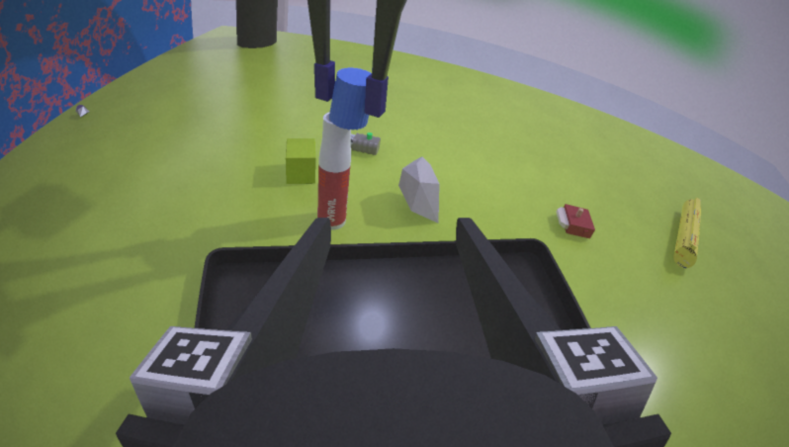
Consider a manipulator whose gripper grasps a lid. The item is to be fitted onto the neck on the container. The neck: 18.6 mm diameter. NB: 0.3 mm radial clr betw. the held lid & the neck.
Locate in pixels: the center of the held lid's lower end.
(348,119)

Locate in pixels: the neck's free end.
(337,117)

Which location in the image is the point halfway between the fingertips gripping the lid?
(349,104)

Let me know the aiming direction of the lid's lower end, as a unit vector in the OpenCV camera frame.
[-0.24, 0.66, 0.71]

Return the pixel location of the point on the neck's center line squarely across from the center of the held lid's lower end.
(338,113)

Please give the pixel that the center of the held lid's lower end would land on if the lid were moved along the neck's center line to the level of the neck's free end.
(347,123)

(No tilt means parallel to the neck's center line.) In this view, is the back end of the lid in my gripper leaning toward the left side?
No

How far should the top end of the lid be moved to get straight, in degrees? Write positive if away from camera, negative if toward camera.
+3°

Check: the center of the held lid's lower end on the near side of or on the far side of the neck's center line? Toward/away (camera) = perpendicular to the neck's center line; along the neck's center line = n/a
Near side

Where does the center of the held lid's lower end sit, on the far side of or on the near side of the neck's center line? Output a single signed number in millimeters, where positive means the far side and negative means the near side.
-7.7
